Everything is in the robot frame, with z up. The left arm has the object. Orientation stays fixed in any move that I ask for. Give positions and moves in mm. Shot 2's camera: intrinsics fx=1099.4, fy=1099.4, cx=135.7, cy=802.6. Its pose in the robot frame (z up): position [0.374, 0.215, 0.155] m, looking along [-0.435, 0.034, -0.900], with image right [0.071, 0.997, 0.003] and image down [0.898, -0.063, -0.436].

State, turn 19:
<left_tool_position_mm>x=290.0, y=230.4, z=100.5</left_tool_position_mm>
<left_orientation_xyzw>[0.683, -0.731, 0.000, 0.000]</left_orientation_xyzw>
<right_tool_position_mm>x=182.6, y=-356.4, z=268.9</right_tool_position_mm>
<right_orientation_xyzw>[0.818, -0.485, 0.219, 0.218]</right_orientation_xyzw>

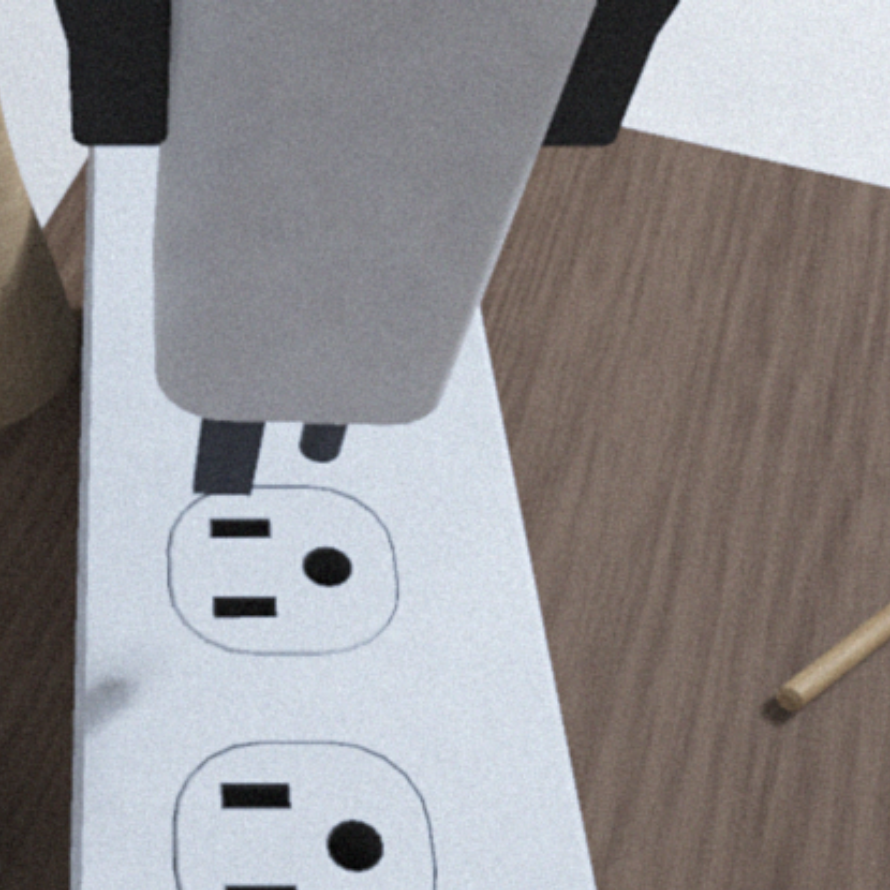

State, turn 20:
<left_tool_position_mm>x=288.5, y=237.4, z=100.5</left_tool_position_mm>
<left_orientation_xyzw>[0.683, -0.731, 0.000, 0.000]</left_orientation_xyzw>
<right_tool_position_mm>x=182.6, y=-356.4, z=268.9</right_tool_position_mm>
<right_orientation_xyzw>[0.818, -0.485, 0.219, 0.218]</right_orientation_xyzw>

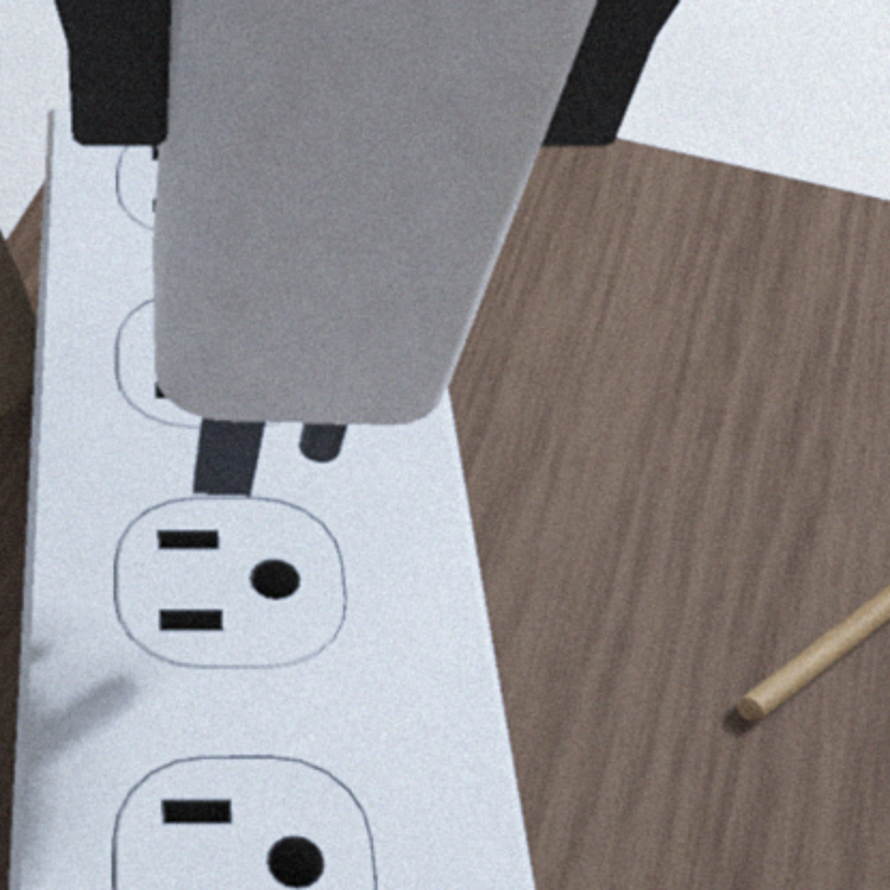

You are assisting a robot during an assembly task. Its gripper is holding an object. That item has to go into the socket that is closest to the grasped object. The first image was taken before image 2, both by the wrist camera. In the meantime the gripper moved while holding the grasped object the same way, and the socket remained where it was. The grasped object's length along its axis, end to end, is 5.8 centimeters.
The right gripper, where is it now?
x=182.6, y=-356.4, z=268.9
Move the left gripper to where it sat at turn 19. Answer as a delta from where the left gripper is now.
x=1.5, y=-7.0, z=0.0
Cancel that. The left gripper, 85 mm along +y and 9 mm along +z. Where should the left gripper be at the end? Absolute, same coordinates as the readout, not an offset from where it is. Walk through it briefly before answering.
Now at x=288.5, y=237.4, z=100.5
Move by x=0.0, y=85.0, z=9.0
x: 288.5 + 0.0 = 288.5
y: 237.4 + 85.0 = 322.4
z: 100.5 + 9.0 = 109.5
Answer: x=288.5, y=322.4, z=109.5
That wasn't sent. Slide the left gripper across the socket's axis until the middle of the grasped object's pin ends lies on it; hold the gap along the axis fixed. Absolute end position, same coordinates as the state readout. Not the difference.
x=288.3, y=235.3, z=100.5
